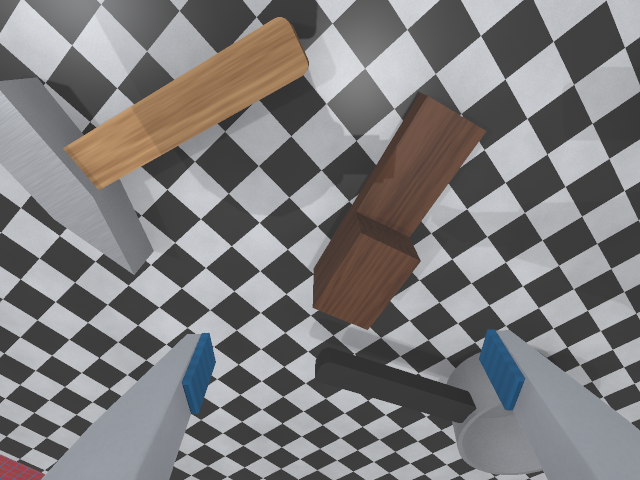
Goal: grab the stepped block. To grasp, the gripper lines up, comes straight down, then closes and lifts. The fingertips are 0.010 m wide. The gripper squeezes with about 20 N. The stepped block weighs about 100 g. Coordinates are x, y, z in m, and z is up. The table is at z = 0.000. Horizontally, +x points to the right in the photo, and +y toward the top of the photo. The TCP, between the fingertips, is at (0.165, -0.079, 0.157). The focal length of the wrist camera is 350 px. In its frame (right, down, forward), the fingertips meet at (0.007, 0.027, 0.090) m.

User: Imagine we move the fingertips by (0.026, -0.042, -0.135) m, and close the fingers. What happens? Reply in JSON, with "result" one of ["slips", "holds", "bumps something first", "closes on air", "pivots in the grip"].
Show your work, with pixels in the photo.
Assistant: Open fingertips: (317, 240) and (422, 238)
Their height above the table: 0.022 m
Way in: clear.
The fingers overlap it by 0.024 m from their tips.
Width at the pads: 0.047 m
Once gripped, the pads press on it about 15° from head-on.
Weight: about 100 g
Center of mass: (376, 237), 0.000 m horizontally from the middle of where it's gripped
The pads can hold that.
Answer: {"result": "holds"}
